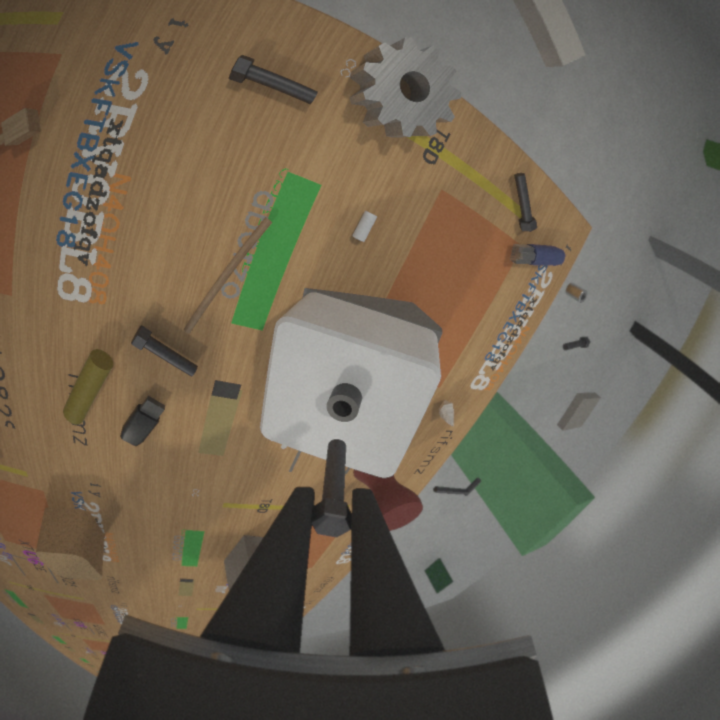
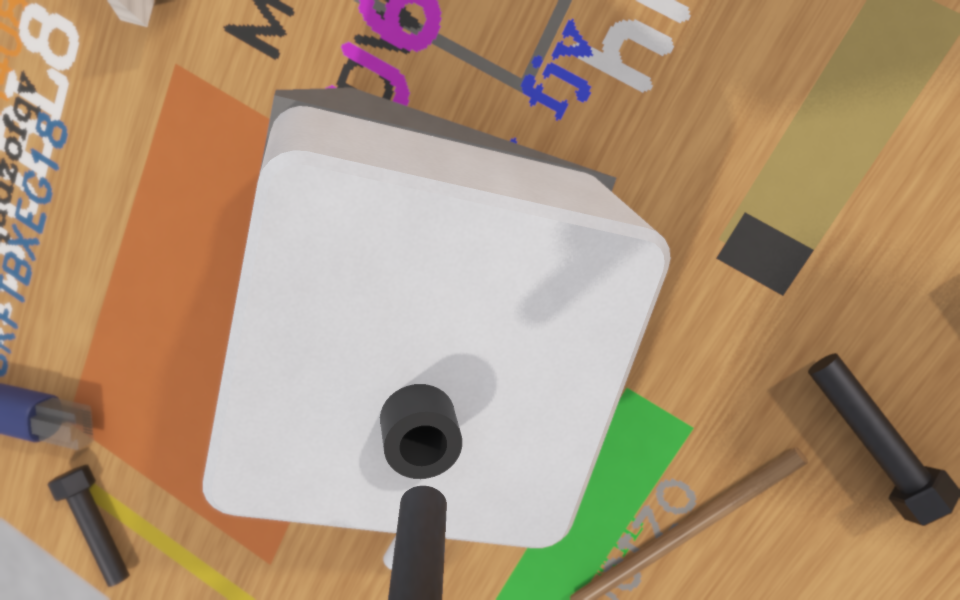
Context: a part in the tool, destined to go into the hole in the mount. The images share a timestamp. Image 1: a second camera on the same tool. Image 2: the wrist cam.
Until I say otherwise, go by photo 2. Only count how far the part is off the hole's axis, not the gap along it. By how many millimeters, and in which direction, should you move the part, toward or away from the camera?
3.3 mm away from the camera

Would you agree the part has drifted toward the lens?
Yes

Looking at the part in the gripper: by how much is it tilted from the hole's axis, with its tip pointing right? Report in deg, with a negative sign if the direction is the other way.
10

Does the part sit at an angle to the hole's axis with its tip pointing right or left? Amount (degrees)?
10° right

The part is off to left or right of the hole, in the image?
Left

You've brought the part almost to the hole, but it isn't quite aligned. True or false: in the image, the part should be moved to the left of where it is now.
False
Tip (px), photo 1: (337, 446)
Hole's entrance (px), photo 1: (342, 408)
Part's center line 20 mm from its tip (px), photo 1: (334, 484)
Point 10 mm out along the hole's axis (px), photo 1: (336, 423)
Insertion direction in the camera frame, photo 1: [0.16, -0.44, 0.88]
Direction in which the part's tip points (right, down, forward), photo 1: [0.00, -0.42, 0.91]
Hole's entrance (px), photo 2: (423, 446)
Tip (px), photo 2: (423, 504)
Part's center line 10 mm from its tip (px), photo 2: (419, 551)
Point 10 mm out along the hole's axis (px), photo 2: (430, 480)
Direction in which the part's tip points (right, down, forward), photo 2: [0.00, -0.42, 0.91]
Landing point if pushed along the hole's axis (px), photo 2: (410, 432)
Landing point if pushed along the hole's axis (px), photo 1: (347, 415)
